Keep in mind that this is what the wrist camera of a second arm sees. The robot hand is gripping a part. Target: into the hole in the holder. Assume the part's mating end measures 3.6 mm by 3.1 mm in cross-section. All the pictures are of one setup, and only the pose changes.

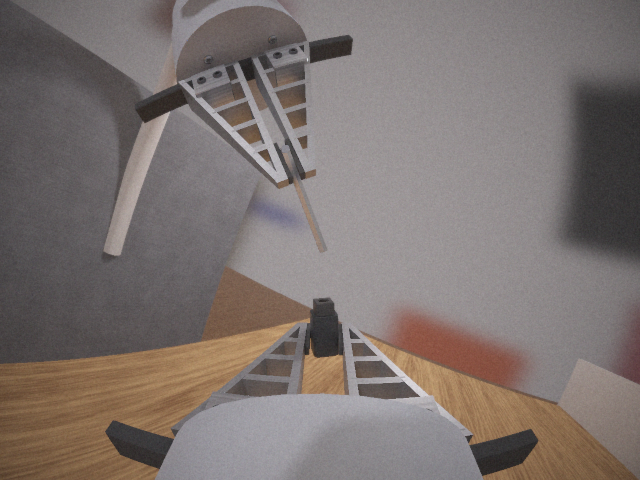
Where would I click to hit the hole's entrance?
(323, 300)
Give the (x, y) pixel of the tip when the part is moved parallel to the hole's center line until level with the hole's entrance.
(324, 303)

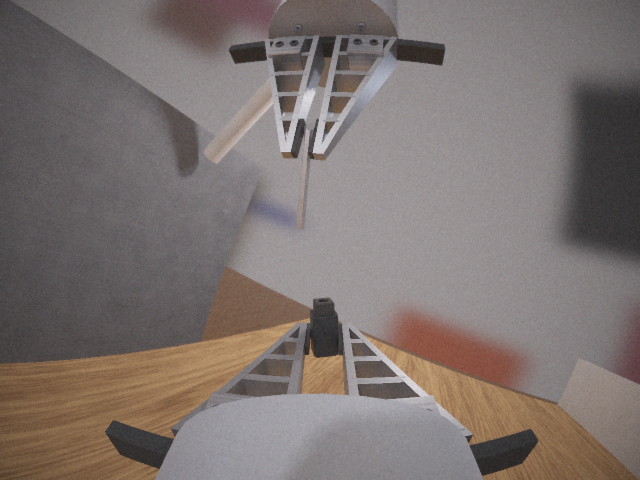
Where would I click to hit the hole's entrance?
(323, 300)
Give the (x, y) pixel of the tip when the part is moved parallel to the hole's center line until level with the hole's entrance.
(302, 298)

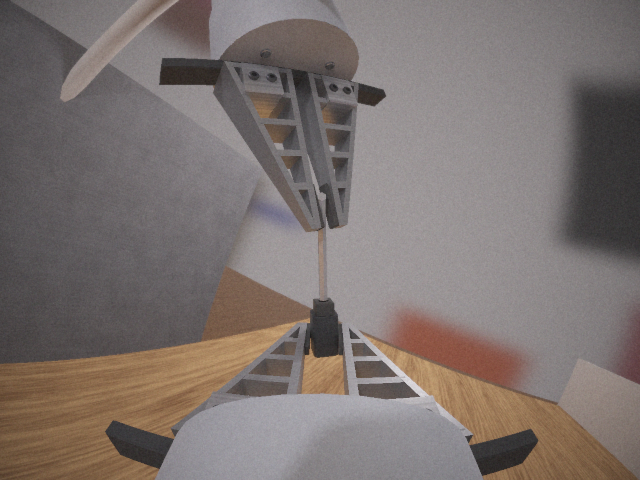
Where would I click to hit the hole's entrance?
(323, 300)
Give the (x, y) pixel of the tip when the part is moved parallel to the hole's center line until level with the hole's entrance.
(323, 300)

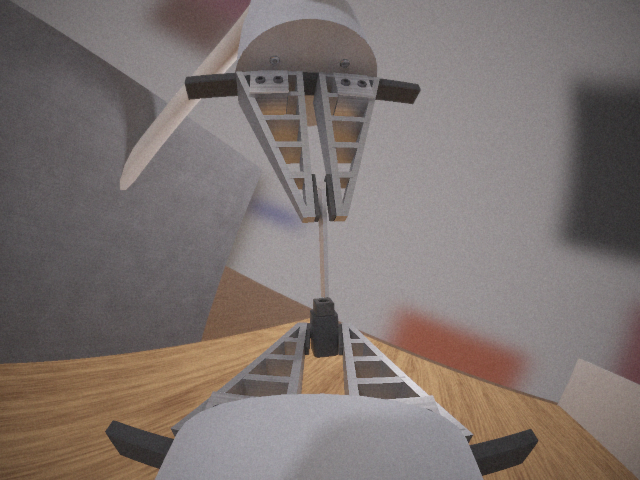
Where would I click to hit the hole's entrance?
(323, 300)
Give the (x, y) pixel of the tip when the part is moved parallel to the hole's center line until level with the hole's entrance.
(325, 306)

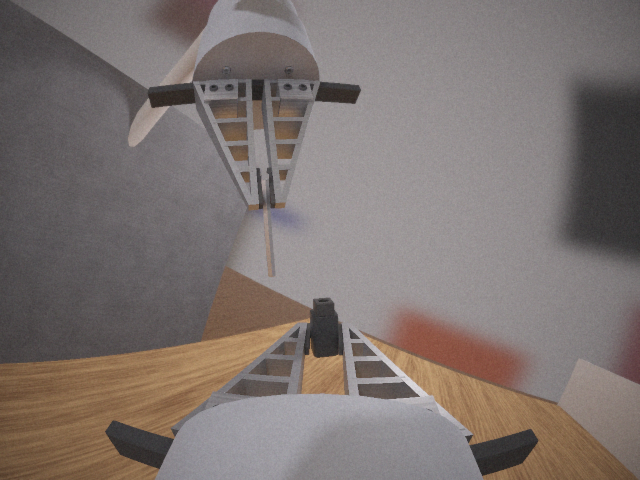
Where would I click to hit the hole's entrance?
(323, 300)
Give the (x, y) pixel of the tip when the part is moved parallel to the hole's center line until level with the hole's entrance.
(273, 298)

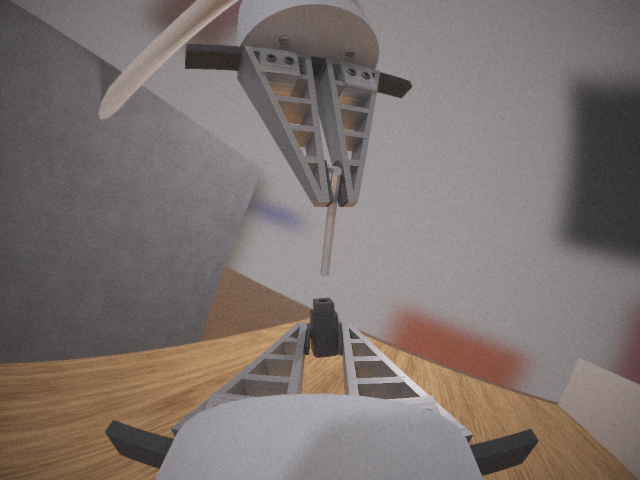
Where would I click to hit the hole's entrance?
(323, 300)
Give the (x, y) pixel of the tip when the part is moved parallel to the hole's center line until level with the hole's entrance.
(324, 299)
